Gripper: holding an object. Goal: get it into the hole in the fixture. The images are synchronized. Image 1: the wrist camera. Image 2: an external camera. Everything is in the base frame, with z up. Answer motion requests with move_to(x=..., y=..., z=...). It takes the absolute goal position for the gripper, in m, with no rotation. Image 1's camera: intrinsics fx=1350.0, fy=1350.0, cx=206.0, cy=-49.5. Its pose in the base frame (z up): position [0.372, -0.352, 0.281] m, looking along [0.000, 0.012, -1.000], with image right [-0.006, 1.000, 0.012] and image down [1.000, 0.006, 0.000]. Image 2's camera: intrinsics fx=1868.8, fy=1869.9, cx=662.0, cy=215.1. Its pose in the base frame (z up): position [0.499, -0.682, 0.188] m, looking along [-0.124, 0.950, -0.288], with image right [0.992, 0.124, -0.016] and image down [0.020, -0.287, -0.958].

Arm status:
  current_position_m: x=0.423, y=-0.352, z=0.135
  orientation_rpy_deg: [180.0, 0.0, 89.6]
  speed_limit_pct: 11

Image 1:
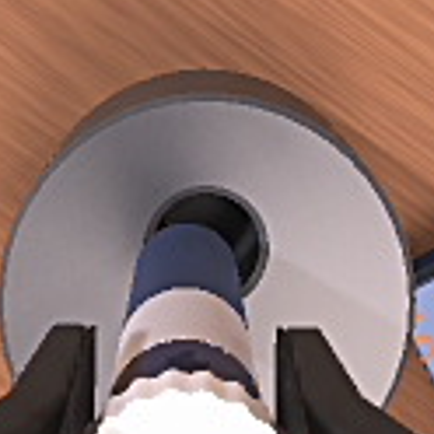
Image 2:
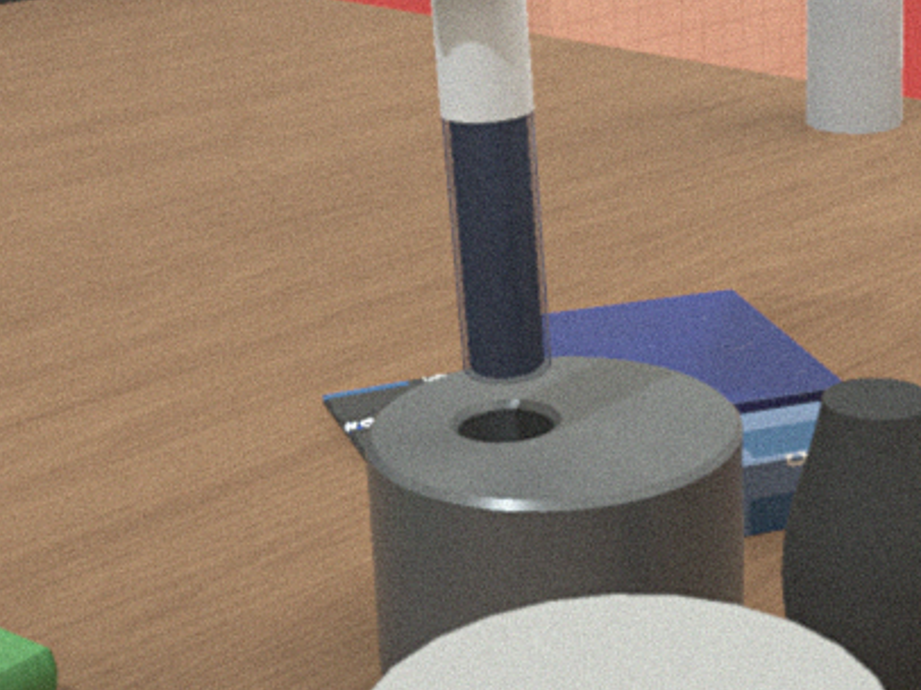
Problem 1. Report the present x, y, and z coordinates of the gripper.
x=0.423, y=-0.352, z=0.135
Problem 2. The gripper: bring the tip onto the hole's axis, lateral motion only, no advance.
move_to(x=0.421, y=-0.349, z=0.135)
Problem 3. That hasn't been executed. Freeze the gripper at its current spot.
move_to(x=0.423, y=-0.352, z=0.135)
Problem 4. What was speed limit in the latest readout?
11%
